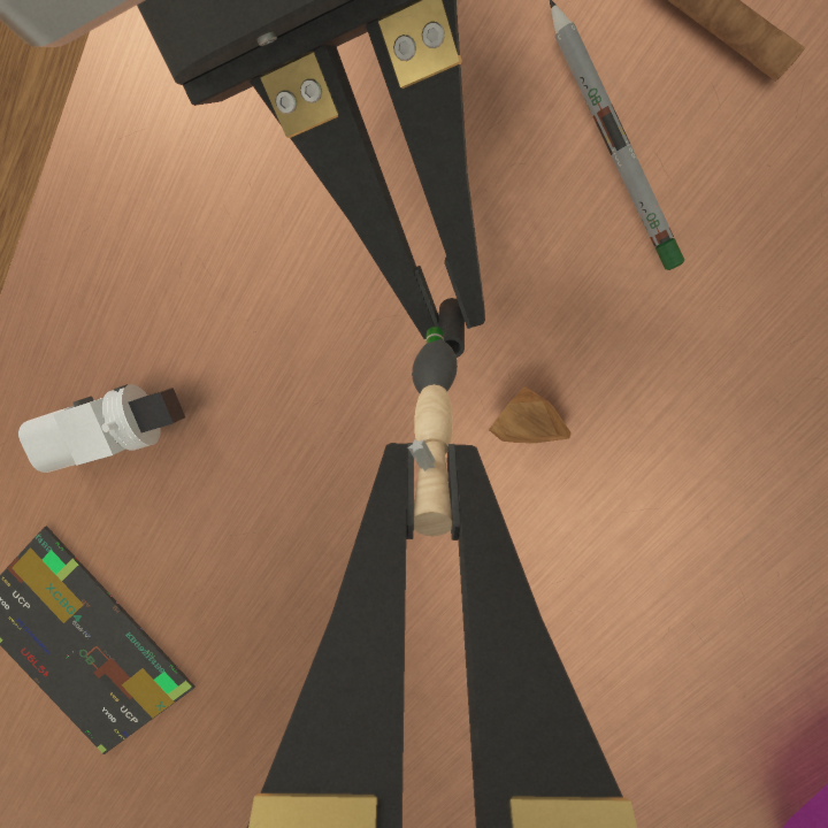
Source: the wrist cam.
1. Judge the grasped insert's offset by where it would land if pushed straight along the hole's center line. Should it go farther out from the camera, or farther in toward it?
Farther out from the camera, 9 mm.
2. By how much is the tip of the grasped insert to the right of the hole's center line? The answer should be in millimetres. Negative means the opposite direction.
-5
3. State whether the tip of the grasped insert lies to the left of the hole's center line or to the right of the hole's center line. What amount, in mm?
5 mm left
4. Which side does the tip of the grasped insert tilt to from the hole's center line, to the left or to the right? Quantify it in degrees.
1.4° left
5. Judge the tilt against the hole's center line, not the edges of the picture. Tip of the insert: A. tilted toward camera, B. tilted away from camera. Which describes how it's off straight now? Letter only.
A
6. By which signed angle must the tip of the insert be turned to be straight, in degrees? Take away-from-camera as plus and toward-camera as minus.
+2.8°
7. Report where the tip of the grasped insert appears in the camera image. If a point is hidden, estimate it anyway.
(435,333)
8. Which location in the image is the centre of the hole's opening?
(450,347)
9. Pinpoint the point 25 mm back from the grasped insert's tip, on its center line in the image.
(434,388)
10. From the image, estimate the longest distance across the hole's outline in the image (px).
19
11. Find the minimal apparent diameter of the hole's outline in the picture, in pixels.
16
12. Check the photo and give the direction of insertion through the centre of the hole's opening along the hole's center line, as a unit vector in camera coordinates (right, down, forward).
[0.06, -0.66, 0.75]
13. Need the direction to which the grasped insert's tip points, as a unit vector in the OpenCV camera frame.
[0.04, -0.69, 0.72]
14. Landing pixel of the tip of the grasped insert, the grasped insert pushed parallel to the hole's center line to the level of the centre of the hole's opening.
(435,324)
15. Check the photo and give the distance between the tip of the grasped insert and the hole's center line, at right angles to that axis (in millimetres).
10
